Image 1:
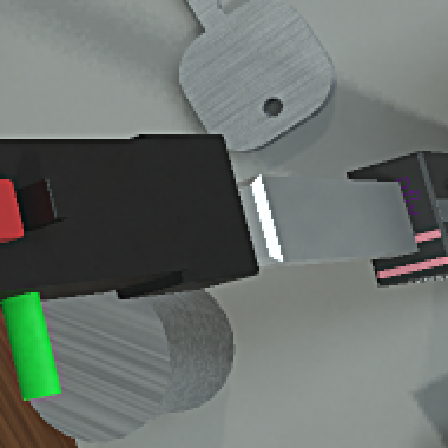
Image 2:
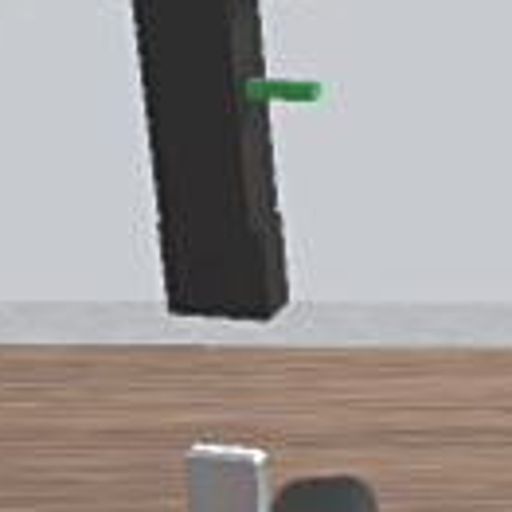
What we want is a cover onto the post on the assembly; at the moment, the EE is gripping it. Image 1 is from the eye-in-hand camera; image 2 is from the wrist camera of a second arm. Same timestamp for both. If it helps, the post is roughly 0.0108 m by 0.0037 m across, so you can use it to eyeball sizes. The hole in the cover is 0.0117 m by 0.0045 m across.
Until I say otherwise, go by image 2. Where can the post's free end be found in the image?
(224, 449)
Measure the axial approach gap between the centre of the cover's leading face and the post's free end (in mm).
19.1
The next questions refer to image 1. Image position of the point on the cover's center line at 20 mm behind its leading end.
(86, 221)
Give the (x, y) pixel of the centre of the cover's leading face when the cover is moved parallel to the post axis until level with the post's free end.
(288, 212)
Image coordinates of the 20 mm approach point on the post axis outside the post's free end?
(170, 223)
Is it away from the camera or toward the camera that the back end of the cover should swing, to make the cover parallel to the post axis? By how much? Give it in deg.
7 deg toward
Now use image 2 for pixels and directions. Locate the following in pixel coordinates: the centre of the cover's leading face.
(229, 308)
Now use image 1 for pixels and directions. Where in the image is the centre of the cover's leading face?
(210, 212)
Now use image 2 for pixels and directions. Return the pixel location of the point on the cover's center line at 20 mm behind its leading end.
(214, 169)
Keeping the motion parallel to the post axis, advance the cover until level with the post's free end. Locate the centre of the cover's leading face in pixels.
(236, 439)
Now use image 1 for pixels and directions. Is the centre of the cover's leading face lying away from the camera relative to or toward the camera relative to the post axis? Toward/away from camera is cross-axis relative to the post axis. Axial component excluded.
Toward
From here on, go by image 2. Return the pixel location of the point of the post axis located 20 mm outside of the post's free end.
(216, 310)
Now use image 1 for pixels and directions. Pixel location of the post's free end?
(253, 222)
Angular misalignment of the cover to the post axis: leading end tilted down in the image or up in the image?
Up
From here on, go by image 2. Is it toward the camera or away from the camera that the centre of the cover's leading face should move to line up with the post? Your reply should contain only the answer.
Toward
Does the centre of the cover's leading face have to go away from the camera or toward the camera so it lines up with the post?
Toward
